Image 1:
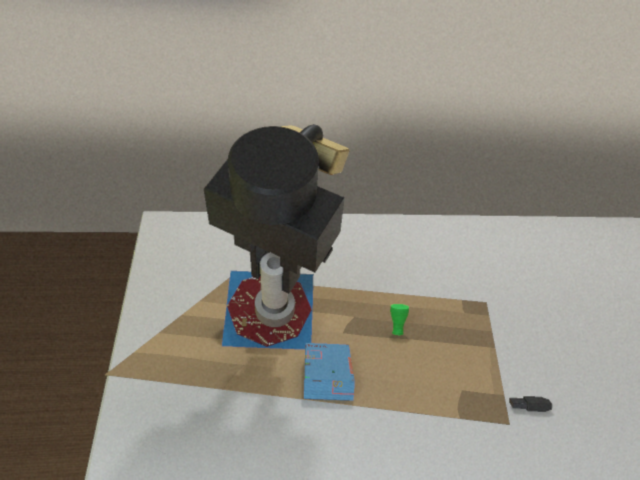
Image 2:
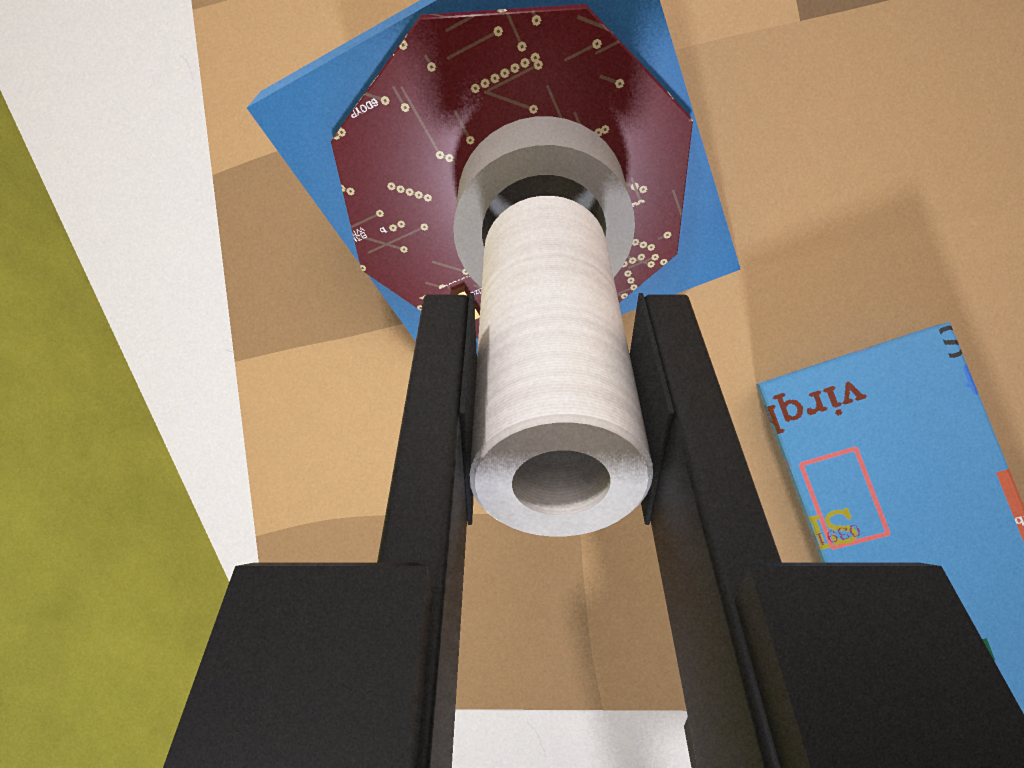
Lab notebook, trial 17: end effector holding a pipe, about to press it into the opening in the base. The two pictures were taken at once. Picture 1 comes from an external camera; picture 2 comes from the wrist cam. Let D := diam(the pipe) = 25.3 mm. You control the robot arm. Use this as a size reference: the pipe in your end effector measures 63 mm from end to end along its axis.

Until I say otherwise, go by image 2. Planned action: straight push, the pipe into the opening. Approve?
Yes. It's lined up and straight, so guide it straight in.
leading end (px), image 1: [274, 297]
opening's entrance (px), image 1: [274, 302]
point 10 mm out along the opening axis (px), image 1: [274, 296]
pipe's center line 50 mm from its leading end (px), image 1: [274, 270]
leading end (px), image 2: [545, 252]
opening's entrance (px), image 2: [543, 234]
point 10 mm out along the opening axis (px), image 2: [545, 257]
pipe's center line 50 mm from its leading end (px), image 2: [556, 420]
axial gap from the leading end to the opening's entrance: 8.4 mm
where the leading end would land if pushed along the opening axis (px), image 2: [543, 233]
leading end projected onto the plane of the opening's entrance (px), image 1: [274, 301]
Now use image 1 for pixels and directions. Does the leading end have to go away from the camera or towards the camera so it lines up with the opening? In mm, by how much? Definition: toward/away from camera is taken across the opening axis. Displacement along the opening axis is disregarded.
towards, 0.3 mm
